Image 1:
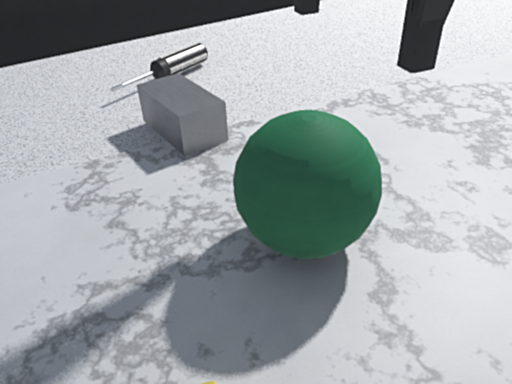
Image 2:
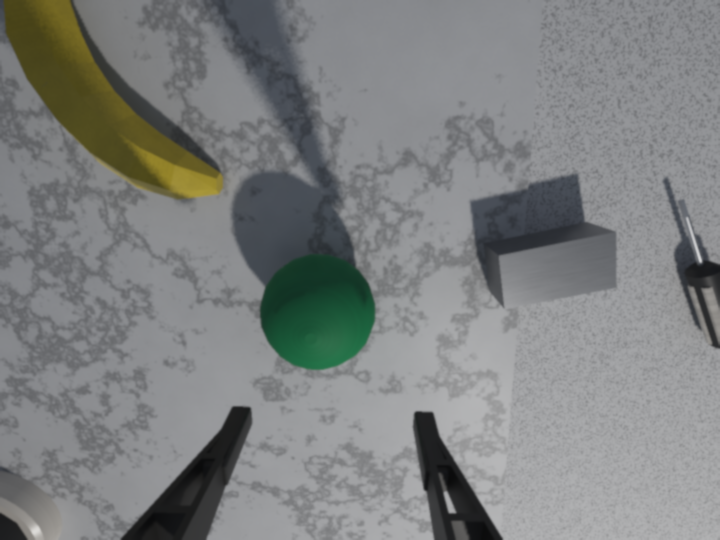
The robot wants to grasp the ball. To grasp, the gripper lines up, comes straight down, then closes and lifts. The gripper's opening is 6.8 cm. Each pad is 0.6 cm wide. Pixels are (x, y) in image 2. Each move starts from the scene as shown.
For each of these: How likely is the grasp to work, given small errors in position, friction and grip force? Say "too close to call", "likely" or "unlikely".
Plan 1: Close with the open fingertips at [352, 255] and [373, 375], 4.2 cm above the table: unlikely
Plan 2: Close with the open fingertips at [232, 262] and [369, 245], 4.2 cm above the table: unlikely
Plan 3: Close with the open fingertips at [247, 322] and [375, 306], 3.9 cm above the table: too close to call
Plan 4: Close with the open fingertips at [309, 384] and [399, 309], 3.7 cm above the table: unlikely
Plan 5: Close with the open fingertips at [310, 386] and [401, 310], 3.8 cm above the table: unlikely
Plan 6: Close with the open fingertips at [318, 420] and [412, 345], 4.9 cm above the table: unlikely
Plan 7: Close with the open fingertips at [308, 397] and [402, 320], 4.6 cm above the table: unlikely
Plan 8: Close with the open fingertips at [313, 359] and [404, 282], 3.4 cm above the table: unlikely
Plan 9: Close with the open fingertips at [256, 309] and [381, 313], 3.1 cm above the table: likely
